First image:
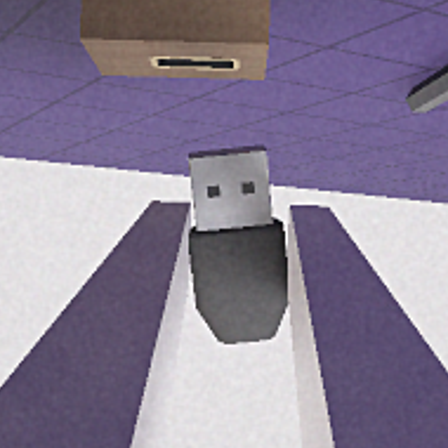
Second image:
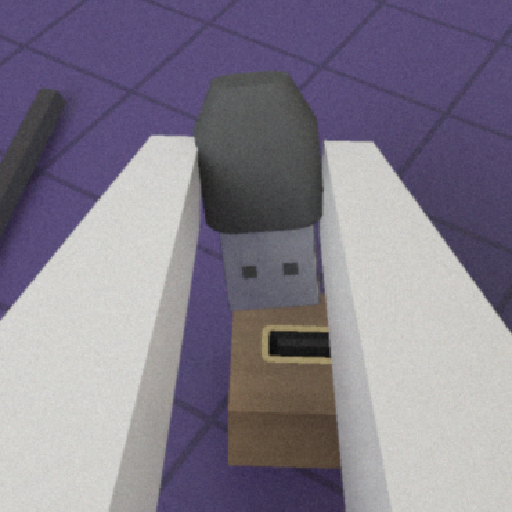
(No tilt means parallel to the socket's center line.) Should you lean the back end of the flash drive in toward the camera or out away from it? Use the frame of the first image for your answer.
toward
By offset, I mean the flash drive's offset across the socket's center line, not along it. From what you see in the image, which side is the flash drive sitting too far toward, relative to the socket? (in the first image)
The right
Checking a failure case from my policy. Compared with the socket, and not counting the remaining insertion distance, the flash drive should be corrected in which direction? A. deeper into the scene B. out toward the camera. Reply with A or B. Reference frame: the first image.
A
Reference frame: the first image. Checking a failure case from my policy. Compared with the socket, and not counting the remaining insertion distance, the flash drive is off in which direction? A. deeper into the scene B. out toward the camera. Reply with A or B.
B
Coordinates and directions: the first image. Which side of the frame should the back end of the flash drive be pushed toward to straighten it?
Left
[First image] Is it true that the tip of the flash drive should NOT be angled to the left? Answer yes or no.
yes
